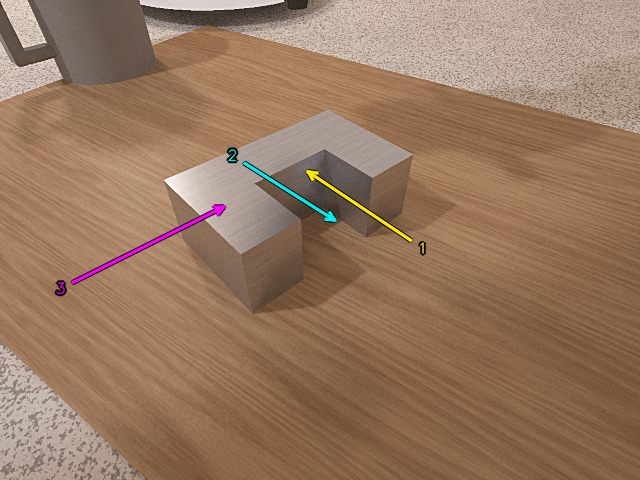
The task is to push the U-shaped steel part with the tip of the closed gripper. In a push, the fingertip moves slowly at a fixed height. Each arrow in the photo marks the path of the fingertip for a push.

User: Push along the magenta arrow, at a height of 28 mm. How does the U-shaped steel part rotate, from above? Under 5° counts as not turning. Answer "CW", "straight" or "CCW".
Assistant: straight
